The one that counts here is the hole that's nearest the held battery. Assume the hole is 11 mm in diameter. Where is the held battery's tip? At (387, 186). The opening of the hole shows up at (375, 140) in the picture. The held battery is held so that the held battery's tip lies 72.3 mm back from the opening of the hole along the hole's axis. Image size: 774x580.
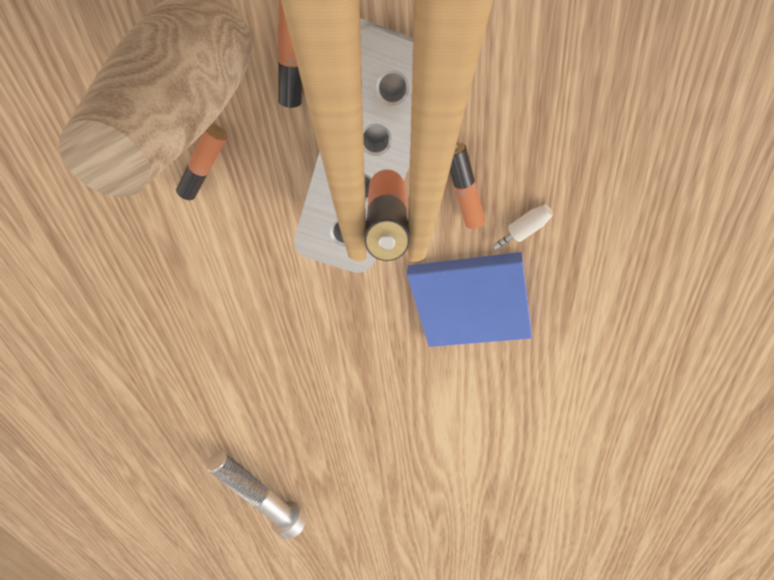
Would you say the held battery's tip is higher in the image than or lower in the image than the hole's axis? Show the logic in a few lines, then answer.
Leading end at (387, 186), hole at (375, 140)
Gap along the axis ≈ 72.3 mm
Pushed straight in, it lands at (387, 135)
Its miss has a component of 4.4 px toward the top of the picture
Scale that way ≈ 2.47 px/mm
Offset = 4.4 / 2.47 = 1.8 mm
=> Higher

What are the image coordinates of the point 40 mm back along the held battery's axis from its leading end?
(387, 234)

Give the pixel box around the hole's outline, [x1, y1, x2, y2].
[362, 126, 388, 153]

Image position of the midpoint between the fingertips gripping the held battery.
(387, 251)

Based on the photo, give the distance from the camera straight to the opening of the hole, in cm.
24.8 cm

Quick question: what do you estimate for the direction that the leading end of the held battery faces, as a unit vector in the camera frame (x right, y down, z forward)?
[0.00, -0.45, 0.90]

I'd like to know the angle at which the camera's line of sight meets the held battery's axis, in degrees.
16 deg

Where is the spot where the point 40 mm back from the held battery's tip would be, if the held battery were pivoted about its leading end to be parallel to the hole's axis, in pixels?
(387, 234)

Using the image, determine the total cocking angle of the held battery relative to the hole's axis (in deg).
0 deg
